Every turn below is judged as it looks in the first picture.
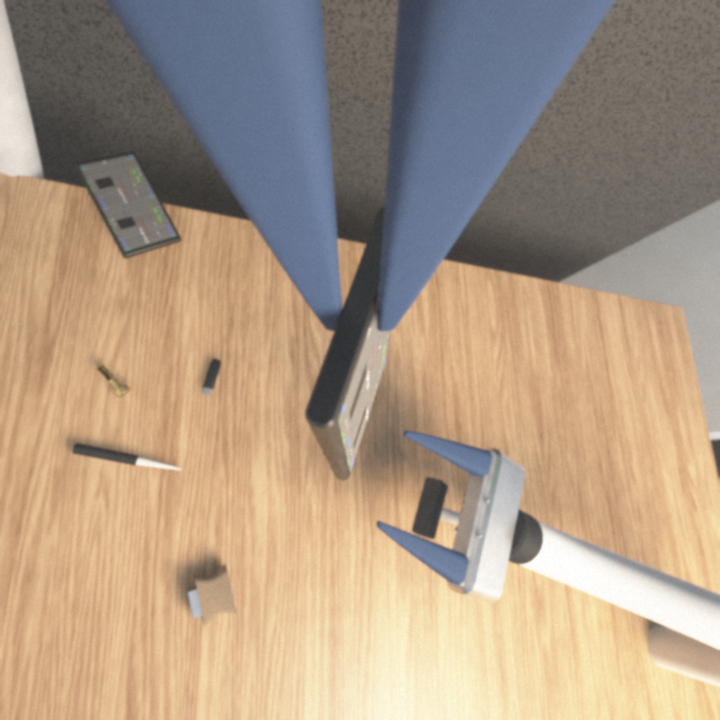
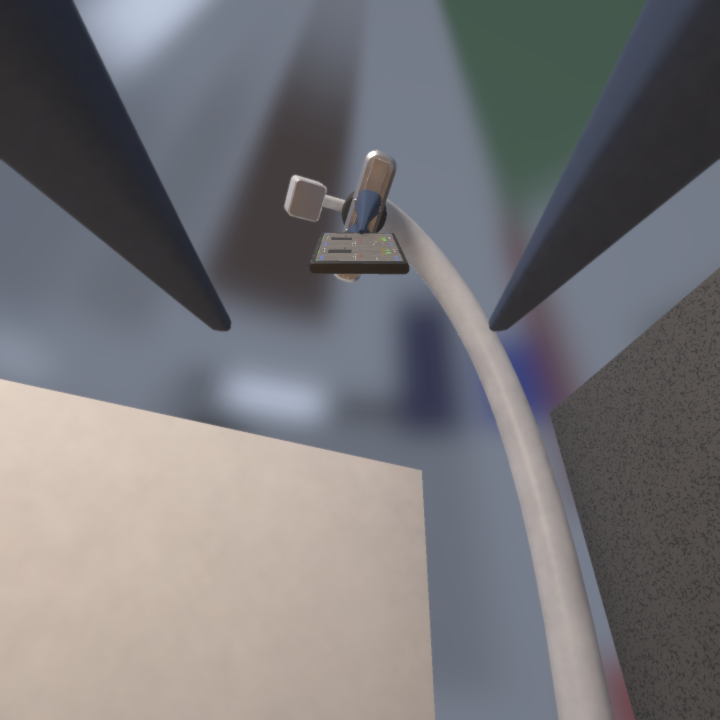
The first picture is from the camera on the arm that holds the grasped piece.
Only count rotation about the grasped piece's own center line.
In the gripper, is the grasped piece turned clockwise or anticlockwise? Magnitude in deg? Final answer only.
Clockwise, 18°
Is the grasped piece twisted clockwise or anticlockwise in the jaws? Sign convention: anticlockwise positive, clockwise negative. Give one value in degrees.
-18
